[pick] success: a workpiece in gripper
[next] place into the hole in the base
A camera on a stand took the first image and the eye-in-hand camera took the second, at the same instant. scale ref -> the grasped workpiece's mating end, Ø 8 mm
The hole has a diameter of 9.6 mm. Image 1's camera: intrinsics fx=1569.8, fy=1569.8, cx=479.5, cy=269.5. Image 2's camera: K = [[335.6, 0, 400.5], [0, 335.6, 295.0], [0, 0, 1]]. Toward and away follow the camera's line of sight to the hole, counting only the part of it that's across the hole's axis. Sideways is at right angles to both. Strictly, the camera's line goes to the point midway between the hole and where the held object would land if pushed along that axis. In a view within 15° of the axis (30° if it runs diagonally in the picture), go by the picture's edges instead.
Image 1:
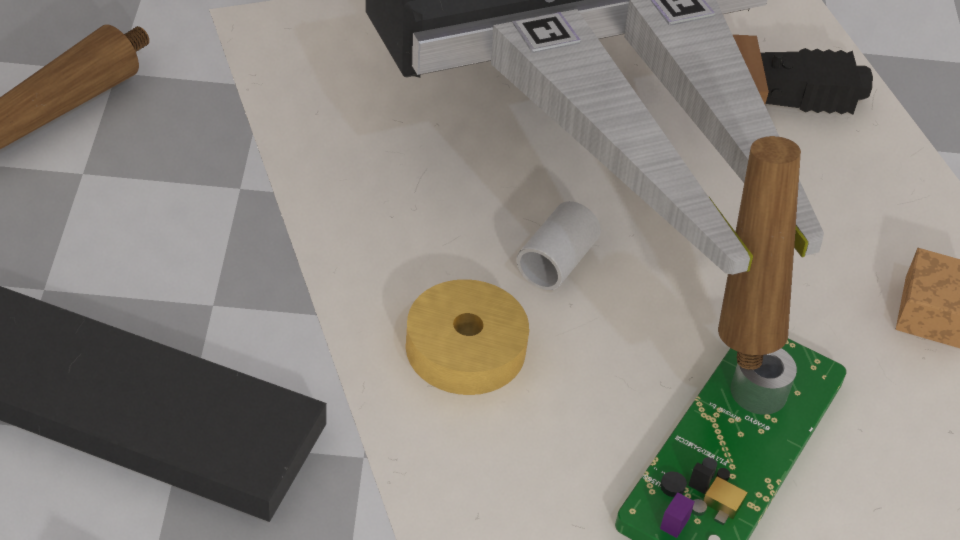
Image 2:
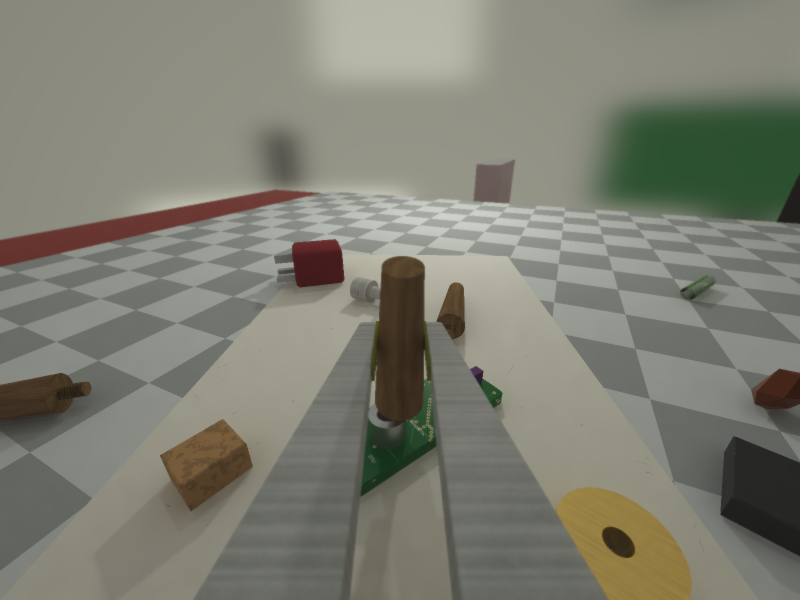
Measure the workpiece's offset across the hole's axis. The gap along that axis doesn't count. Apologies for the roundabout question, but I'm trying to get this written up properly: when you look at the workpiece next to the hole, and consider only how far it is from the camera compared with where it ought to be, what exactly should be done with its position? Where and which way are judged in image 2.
Move it farther from the camera
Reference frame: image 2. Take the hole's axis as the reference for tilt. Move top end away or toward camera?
away
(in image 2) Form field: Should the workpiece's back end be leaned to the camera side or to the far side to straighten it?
The back end should be leaned 10° to the far side.
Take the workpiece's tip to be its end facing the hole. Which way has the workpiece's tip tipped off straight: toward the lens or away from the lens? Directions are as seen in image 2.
Away from the lens, by 10°.
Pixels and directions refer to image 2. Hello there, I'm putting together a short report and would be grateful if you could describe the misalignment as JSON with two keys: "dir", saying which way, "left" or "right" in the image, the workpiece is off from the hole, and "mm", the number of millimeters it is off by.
{"dir": "right", "mm": 5.0}
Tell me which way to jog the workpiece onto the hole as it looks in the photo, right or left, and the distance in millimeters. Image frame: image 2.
Left, 5.0 millimeters
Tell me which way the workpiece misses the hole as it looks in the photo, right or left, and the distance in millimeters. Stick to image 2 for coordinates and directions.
Right, 5.0 millimeters
